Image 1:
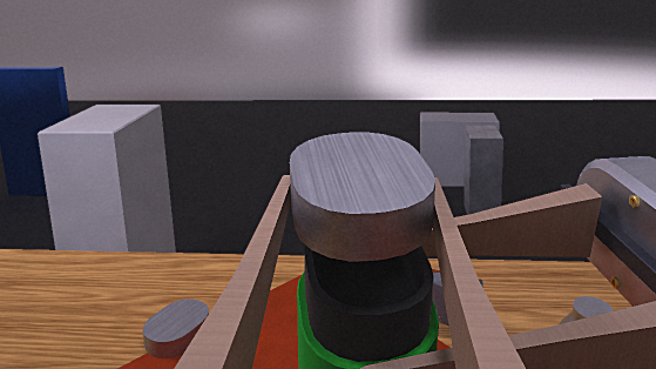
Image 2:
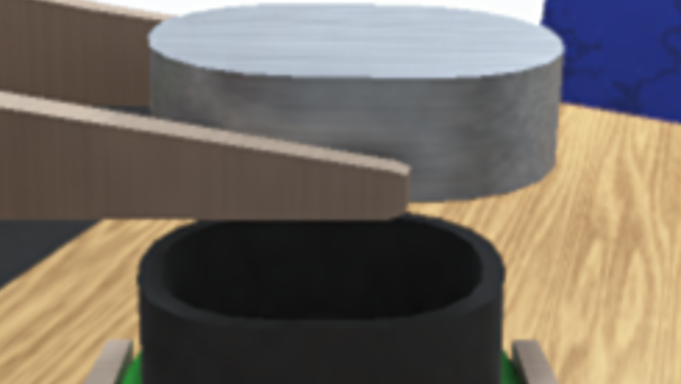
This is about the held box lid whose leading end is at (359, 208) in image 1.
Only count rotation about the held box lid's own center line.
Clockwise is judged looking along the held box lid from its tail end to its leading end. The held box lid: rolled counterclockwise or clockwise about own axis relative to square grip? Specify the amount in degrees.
counterclockwise, 13 degrees

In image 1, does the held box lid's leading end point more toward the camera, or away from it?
away

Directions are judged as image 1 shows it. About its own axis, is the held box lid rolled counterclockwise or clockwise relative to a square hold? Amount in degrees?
counterclockwise, 13 degrees
